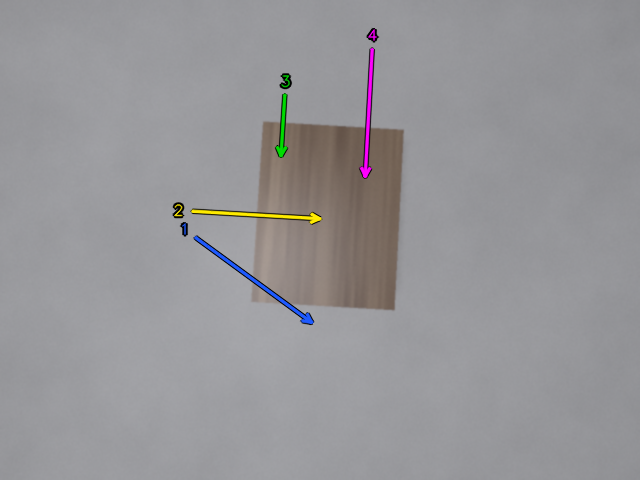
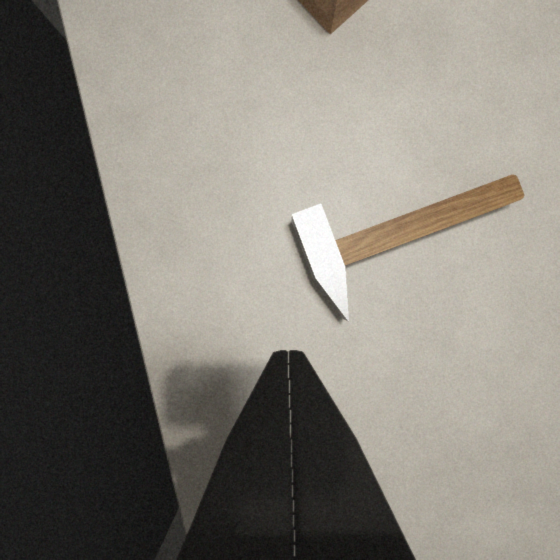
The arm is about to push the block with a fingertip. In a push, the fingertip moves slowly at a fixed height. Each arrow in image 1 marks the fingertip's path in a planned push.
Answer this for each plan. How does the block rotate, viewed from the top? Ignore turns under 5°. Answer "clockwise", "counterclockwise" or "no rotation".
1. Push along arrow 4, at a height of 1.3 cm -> clockwise
